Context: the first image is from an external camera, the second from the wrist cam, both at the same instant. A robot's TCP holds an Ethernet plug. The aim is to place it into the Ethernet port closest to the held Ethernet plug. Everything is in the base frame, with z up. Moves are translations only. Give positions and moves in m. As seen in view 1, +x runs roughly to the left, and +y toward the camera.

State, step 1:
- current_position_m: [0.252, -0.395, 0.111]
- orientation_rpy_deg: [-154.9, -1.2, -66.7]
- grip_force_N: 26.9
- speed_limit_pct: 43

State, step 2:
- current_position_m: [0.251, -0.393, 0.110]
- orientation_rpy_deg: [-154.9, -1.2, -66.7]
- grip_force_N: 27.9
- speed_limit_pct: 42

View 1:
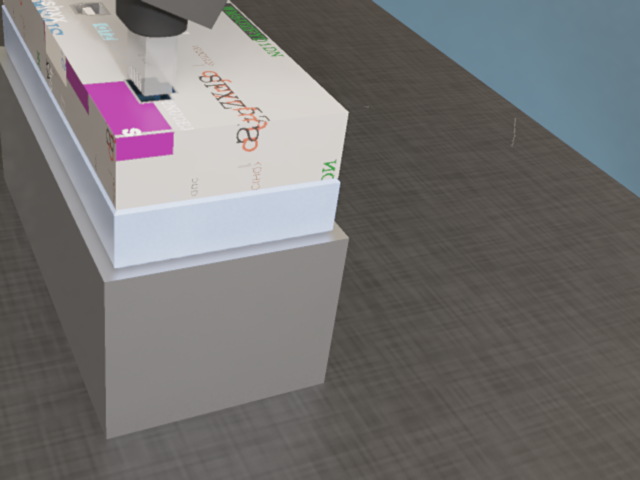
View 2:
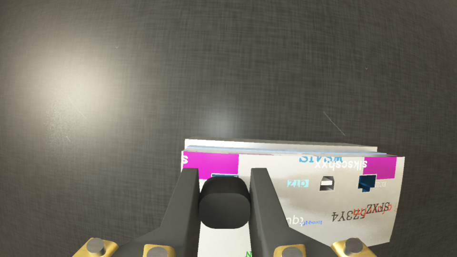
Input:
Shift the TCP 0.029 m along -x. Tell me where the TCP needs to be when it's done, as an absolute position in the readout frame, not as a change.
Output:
[0.222, -0.393, 0.110]

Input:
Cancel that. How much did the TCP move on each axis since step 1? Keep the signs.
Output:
[-0.001, 0.002, -0.001]
